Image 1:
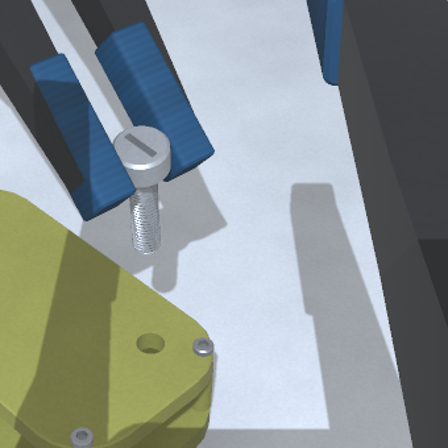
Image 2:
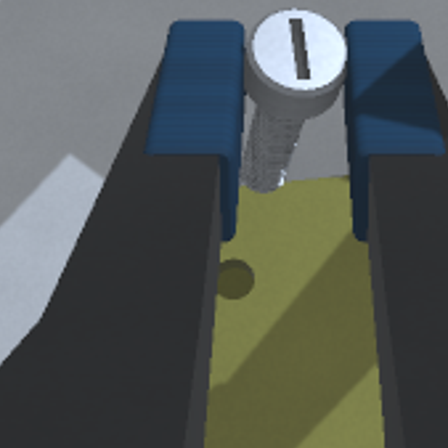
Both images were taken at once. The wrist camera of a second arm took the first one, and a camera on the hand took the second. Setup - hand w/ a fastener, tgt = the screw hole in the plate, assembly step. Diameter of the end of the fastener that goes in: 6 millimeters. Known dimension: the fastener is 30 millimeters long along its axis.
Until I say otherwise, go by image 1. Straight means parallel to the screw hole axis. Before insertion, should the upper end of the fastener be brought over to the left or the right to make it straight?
right
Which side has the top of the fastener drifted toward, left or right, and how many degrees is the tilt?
Left, 3°
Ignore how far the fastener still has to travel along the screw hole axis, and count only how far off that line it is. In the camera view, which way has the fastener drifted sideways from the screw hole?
To the left
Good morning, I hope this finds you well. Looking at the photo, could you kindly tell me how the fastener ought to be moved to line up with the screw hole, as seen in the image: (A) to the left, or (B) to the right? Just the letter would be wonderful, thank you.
B
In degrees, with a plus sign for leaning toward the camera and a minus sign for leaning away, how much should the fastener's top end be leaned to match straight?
-10°
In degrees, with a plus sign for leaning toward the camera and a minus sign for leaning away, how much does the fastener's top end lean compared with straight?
+10°
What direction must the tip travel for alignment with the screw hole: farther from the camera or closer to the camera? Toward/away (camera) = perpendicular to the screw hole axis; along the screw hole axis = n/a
Farther
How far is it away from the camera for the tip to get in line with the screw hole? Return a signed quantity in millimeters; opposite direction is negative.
6.0
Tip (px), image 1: [146, 243]
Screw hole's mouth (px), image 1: [150, 343]
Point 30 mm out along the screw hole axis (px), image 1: [154, 238]
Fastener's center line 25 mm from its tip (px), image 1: [141, 161]
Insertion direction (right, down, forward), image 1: [-0.02, 0.88, 0.47]
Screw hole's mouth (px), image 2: [233, 279]
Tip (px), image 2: [262, 173]
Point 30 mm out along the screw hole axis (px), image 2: [223, 210]
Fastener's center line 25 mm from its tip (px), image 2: [293, 71]
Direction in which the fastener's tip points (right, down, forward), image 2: [-0.16, 0.50, 0.85]
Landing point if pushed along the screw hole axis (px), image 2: [267, 256]
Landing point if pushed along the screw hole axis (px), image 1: [143, 363]
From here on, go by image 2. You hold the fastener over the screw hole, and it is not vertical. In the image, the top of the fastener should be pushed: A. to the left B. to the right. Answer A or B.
A
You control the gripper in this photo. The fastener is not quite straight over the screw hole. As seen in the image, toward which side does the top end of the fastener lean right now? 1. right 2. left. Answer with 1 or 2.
1
